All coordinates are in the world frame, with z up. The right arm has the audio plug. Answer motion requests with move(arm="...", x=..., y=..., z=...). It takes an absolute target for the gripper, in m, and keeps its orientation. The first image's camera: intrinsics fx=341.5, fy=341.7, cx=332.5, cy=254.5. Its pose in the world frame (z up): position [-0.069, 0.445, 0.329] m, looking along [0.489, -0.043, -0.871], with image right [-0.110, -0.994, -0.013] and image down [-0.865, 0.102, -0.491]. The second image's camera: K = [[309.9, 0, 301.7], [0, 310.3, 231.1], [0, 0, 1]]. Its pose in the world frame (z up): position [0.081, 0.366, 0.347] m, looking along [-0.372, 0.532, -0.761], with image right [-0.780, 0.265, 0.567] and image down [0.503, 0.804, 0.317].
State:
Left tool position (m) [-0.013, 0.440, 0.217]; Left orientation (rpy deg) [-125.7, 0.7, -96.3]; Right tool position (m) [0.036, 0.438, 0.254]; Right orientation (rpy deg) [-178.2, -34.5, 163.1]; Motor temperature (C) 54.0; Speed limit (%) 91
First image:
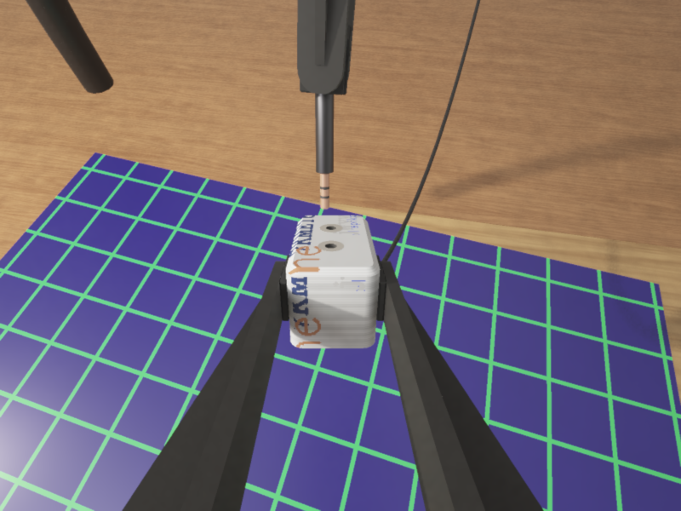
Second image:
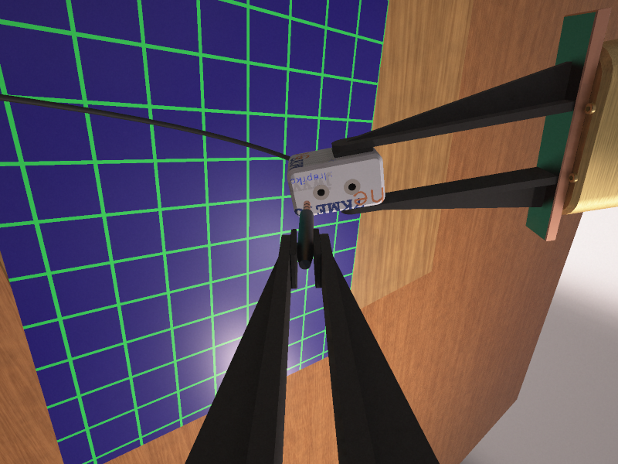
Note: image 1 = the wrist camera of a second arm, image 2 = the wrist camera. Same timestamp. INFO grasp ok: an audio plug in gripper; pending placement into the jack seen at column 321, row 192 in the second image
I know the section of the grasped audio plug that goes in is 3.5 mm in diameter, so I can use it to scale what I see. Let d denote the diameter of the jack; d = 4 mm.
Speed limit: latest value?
91%

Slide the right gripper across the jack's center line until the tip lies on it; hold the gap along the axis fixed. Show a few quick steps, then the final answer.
Now at [0.036, 0.438, 0.254]
Move by [-0.007, -0.002, 0.005]
x: 0.036 - 0.007 = 0.029
y: 0.438 - 0.002 = 0.436
z: 0.254 + 0.005 = 0.259
Final answer: move(arm="right", x=0.029, y=0.436, z=0.259)
